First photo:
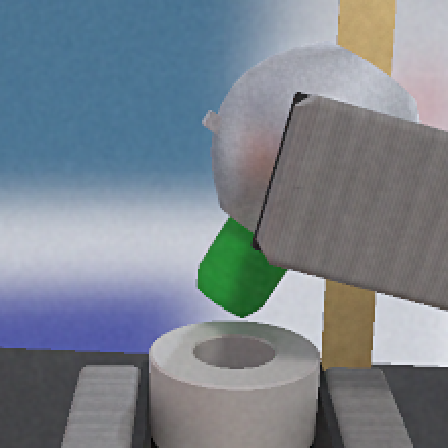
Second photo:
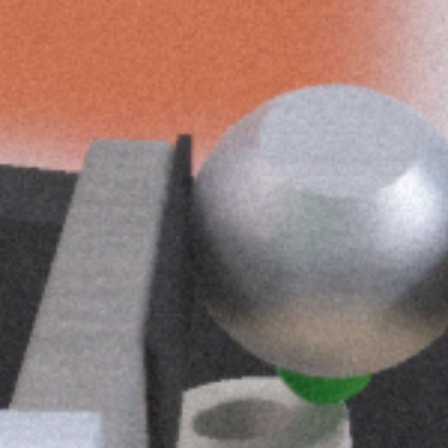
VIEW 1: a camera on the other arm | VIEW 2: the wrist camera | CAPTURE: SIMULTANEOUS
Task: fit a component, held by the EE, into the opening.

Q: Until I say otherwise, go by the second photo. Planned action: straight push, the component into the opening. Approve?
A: No. Tilt the component's tail end 4° left and 32° farther from the camera, pivoting on its tip. Shift the component 10 mm left and 1 mm closer to the camera. Then slide it straight in.
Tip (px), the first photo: (220, 301)
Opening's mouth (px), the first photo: (234, 350)
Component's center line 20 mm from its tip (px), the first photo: (292, 191)
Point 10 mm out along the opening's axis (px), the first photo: (236, 286)
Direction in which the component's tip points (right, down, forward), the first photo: [-0.53, 0.80, 0.29]
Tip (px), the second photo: (323, 374)
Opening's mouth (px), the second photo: (242, 417)
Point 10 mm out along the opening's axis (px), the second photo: (234, 340)
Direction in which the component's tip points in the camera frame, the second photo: [0.00, 0.67, 0.74]
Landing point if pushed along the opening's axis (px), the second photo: (326, 404)
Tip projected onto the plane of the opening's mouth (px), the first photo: (220, 325)
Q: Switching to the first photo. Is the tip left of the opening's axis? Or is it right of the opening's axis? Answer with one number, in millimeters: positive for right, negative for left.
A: -2
